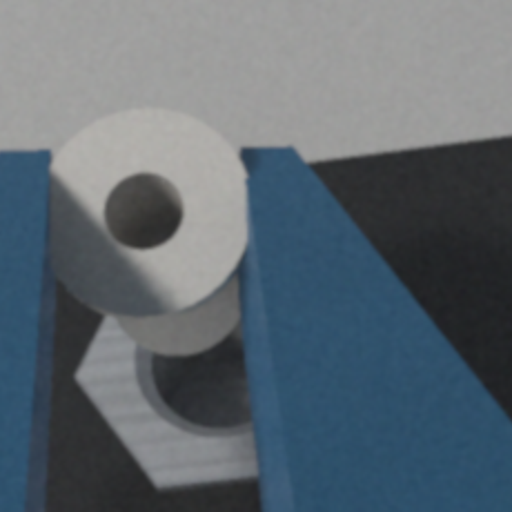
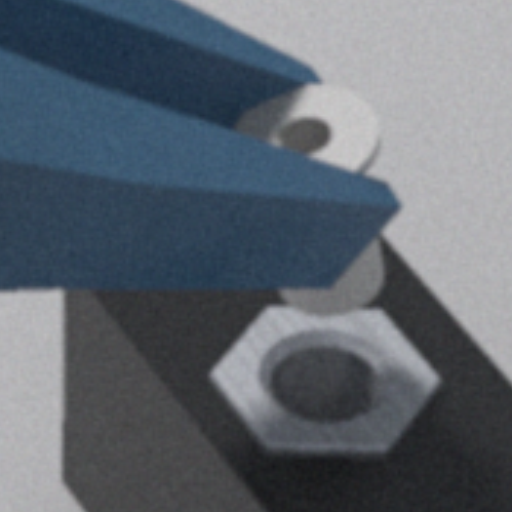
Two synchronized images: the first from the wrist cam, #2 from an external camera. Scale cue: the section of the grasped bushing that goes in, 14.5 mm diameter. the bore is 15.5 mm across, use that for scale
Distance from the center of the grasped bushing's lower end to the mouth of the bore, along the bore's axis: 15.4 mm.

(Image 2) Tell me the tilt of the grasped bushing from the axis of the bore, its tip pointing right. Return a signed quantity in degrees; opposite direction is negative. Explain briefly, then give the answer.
Tip at (331, 278)
20 mm back along its center line: (312, 176)
If it were straight, that would be at (338, 169)
The difference has a component of 24.8 px left
At about 7.44 px/mm, that's 24.8 / 7.44 = 3.3 mm
Its top leans asin(3.3 / 20) = 9° that way, so its tip points right
Answer: 9

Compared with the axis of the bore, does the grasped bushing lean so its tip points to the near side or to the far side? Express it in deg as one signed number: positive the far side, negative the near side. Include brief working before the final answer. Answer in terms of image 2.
Tip at (331, 278)
20 mm back along its center line: (312, 176)
If it were straight, that would be at (338, 169)
The difference has a component of 7.5 px to the near side
At about 4.91 px/mm, that's 7.5 / 4.91 = 1.5 mm
Its top leans asin(1.5 / 20) = 4° that way, so its tip points to the far side
Answer: 4

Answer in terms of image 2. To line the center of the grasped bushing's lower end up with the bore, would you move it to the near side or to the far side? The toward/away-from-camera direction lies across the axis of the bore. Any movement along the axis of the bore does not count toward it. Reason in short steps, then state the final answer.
Image 2: tip at (331, 278), bore at (325, 375)
Image 1: tip at (177, 286), bore at (219, 356)
Let g be the gap along the axis, d the offset away from image 2's camera, and s the offset to the right in image 2
s ≈ -0.1 mm
In image 2 it looks 13.4 mm out along the axis: 0.72 g + 0.7 d = 13.4
In image 1 it looks -2.7 mm across the axis (right is positive): -0.78 d + 0.62 s = -2.7
Solving: g = 15.3 mm, d = 3.4 mm
Answer: Near side
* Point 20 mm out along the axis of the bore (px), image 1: (203, 279)
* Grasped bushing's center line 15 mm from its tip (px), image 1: (160, 248)
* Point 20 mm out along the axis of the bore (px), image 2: (332, 270)
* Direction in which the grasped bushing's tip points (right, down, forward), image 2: [0.12, 0.70, 0.71]
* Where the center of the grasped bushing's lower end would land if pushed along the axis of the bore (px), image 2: (325, 358)
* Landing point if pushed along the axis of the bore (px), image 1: (192, 345)

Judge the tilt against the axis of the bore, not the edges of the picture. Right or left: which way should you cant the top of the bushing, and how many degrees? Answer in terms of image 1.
Right, 3 degrees

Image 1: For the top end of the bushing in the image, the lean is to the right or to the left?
left

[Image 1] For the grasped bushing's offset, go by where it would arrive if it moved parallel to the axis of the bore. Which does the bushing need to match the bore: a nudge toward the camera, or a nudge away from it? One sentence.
It needs a nudge toward the camera.

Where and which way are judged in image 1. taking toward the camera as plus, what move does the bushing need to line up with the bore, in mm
+2.1 mm

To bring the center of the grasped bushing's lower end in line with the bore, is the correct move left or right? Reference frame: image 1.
Right

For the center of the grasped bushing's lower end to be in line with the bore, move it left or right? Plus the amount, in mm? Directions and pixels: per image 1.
2.7 mm right
